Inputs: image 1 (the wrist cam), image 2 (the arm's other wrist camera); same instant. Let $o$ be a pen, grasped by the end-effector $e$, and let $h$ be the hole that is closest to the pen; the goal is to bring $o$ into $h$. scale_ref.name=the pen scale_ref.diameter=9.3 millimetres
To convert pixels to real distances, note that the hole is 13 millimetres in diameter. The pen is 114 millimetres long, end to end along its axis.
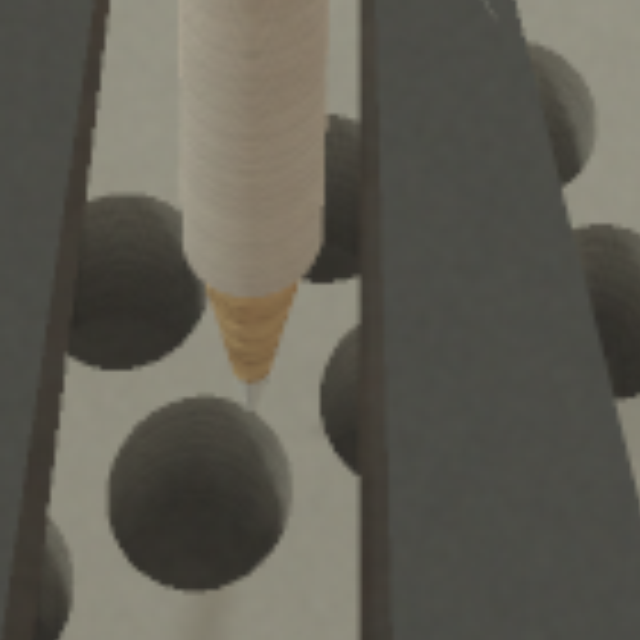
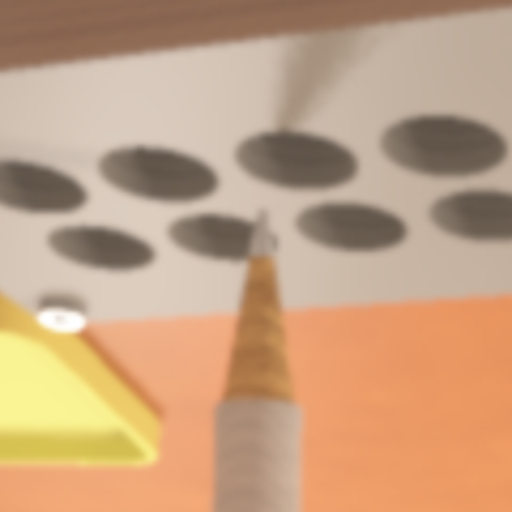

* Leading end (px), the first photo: (251, 405)
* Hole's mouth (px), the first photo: (200, 491)
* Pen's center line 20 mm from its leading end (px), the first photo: (252, 242)
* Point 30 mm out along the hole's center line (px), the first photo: (221, 317)
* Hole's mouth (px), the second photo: (296, 161)
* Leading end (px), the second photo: (263, 209)
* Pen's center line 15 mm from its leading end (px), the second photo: (259, 349)
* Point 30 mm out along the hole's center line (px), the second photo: (273, 437)
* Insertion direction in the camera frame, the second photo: [0.06, -0.98, 0.20]
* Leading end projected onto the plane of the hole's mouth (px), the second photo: (265, 178)
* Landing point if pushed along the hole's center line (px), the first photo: (248, 424)
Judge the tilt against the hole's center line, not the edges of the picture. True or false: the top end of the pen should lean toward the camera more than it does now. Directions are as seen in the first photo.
True
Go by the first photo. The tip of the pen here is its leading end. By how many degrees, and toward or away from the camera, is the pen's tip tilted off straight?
9 degrees, toward the camera.
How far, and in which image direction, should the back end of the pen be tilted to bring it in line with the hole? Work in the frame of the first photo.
4° to the right
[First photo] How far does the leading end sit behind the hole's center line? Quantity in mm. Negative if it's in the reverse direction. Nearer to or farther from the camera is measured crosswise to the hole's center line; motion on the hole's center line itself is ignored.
4.9
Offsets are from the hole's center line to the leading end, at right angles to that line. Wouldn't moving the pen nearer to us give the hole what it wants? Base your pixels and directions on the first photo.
Yes
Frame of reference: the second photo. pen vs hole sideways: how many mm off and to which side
3.1 mm, left
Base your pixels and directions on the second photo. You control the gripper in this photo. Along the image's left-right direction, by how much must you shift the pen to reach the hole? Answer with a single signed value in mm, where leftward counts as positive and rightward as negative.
-3.1 mm
